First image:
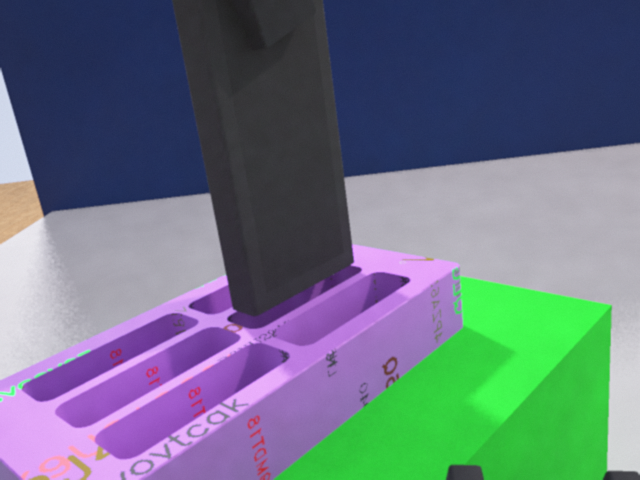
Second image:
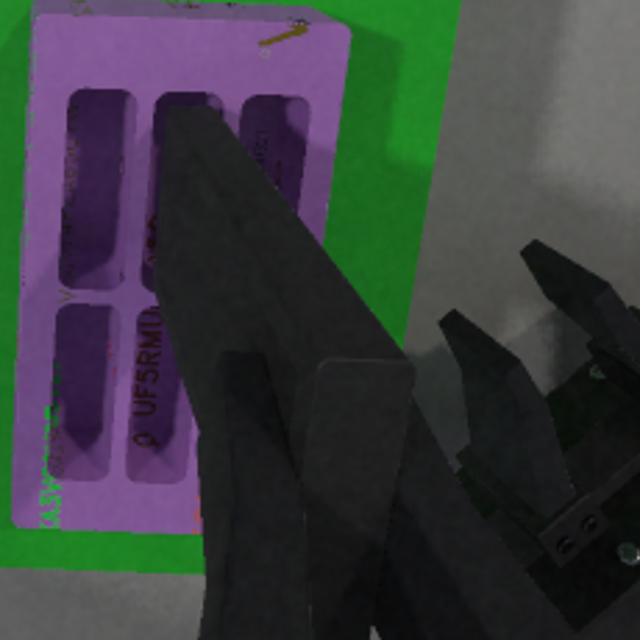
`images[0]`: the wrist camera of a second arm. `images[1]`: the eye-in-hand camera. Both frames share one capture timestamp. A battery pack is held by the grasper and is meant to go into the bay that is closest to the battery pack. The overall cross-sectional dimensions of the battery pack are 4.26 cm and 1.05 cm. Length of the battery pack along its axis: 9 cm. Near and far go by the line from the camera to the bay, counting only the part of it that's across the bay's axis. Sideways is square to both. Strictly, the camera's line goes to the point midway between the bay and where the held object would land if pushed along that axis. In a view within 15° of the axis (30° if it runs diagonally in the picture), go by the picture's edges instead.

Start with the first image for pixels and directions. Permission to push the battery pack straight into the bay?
Yes. It's lined up and straight, so push it straight in.

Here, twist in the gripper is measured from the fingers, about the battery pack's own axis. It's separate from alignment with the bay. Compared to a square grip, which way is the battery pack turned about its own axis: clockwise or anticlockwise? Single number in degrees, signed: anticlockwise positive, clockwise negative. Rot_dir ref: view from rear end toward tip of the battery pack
0.0
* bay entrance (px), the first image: (298, 292)
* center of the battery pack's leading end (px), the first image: (297, 284)
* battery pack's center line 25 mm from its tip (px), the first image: (284, 203)
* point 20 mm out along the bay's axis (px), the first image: (288, 228)
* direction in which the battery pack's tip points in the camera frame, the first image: [0.13, 0.93, 0.33]
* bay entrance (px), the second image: (181, 195)
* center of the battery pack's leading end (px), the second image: (183, 200)
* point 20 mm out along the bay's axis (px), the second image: (201, 237)
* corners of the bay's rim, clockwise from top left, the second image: (155, 90), (225, 93), (205, 294), (139, 291)
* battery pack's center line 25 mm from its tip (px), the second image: (210, 255)
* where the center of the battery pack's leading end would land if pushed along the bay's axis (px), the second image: (181, 195)
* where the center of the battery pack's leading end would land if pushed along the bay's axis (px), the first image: (298, 292)

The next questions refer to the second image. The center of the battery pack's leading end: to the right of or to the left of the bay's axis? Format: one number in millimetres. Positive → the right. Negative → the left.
0.0
